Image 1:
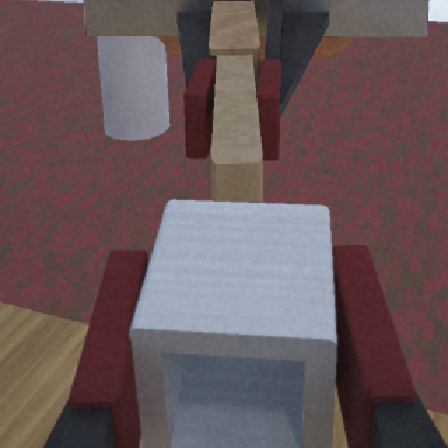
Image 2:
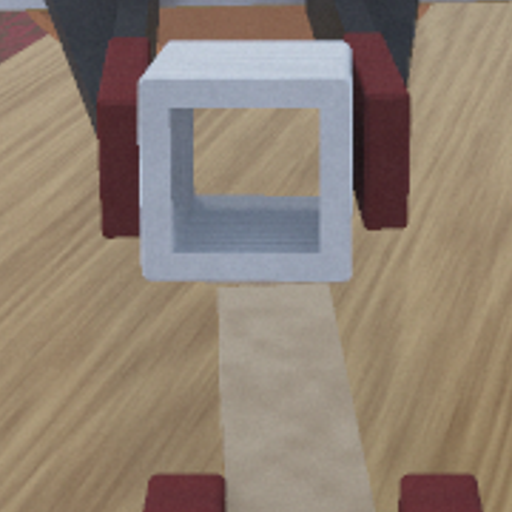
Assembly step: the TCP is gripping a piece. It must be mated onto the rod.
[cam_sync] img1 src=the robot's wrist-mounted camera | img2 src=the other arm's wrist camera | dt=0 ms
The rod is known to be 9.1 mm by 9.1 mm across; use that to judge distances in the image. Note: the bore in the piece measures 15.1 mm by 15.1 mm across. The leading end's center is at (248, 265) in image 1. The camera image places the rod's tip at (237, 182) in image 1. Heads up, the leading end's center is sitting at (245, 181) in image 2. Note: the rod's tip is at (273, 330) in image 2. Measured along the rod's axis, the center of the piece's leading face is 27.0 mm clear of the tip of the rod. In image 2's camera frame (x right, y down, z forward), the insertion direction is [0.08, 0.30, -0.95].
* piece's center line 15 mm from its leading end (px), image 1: (239, 356)
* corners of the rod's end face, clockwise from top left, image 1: (215, 163), (258, 163), (258, 201), (216, 202)
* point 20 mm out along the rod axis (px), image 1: (238, 249)
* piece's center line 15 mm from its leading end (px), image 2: (254, 146)
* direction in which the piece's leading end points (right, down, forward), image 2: [-0.02, 0.17, -0.98]
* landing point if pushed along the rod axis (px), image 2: (257, 306)
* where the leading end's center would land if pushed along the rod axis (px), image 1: (244, 171)

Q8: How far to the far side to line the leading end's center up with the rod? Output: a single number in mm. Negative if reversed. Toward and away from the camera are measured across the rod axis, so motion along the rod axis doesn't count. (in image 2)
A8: 2.3

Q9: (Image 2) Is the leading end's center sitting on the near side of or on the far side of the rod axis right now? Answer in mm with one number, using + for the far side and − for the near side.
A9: -2.3

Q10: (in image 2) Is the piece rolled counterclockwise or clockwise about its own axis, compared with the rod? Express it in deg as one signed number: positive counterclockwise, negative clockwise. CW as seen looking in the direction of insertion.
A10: 0.2

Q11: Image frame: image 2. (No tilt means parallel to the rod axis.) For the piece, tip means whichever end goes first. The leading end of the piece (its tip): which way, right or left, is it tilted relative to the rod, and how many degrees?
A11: Left, 5.2°

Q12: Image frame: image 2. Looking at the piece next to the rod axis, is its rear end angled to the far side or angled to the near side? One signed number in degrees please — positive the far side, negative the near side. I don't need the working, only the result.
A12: 7.9
